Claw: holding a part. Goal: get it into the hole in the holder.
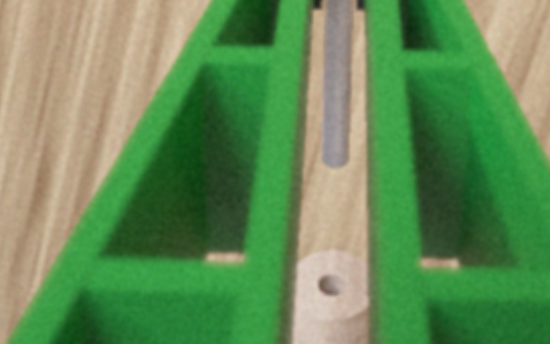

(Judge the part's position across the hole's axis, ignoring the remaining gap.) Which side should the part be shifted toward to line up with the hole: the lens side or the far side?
the far side
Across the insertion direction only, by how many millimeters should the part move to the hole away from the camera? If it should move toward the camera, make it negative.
+2.0 mm
